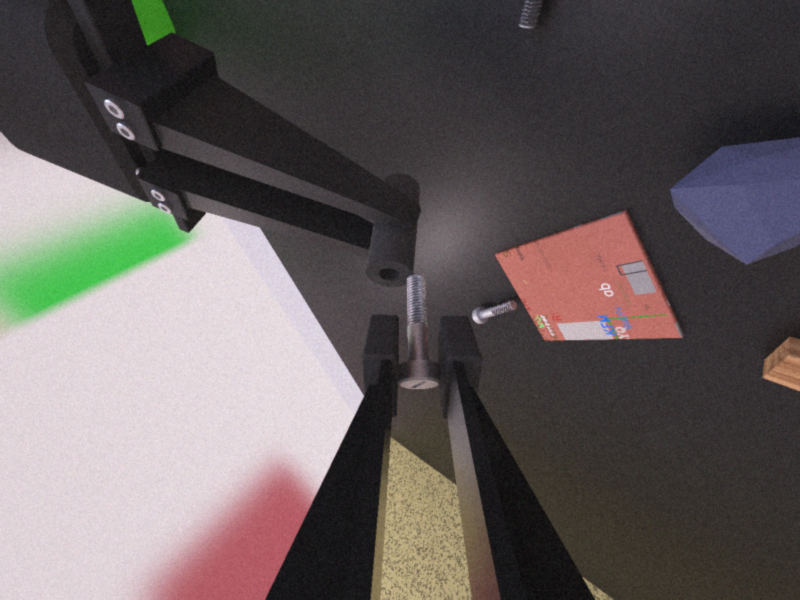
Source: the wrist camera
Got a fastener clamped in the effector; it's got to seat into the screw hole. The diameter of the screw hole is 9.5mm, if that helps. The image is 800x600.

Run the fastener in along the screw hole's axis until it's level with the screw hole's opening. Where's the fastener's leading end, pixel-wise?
[416, 278]

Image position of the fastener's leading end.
[415, 279]

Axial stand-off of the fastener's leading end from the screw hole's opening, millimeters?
0.4 mm

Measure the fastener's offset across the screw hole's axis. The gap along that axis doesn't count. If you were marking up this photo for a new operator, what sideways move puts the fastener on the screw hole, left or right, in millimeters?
Left, 11.5 mm

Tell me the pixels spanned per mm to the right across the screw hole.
2.3

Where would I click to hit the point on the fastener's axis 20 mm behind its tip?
[417, 321]

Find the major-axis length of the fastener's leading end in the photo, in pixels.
18 px

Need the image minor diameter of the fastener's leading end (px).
10 px

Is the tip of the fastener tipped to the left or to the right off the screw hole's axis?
Left

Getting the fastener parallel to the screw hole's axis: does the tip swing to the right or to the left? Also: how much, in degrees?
Right, 5°

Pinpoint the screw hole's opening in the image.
[389, 274]

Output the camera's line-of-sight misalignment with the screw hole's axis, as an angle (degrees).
57°

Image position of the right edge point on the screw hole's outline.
[400, 275]

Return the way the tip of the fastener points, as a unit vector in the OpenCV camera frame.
[0.00, -0.88, 0.48]

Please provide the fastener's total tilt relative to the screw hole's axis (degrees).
5°
